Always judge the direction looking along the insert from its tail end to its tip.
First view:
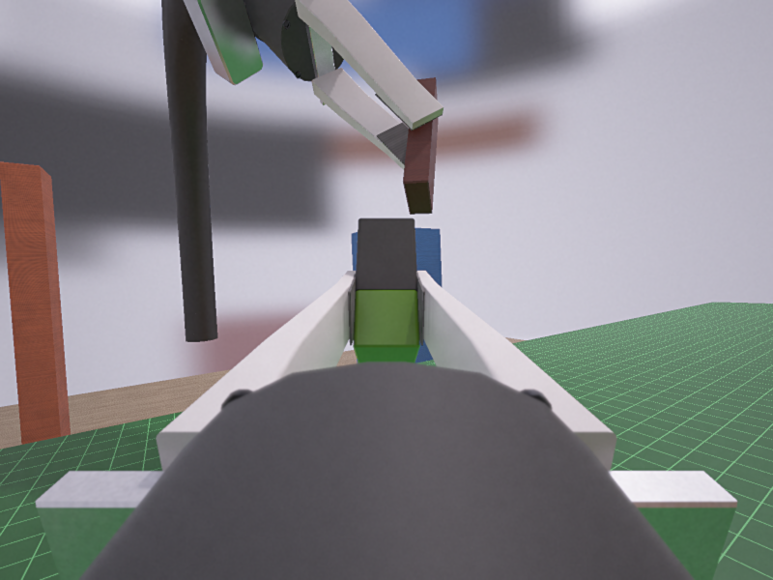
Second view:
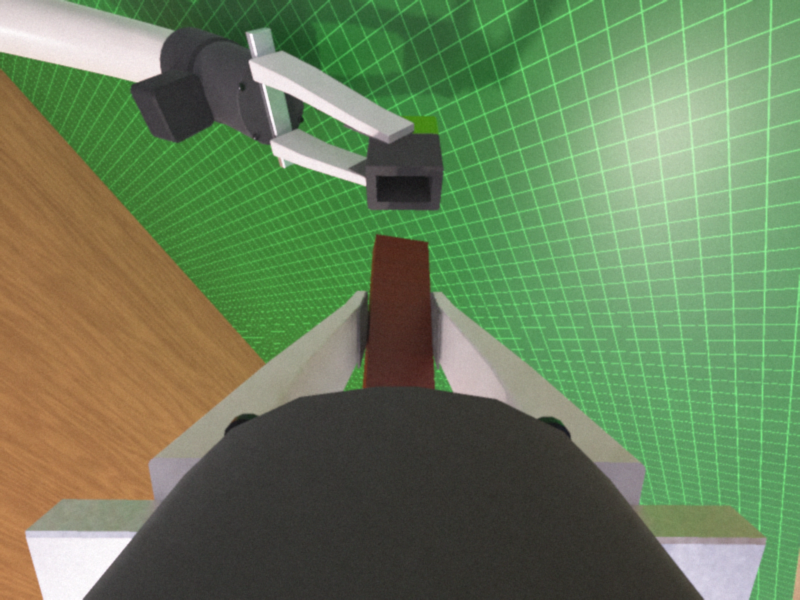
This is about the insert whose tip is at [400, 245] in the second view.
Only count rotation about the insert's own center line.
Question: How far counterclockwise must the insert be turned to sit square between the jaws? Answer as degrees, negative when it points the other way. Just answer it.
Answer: 11
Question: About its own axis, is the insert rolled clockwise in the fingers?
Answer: yes
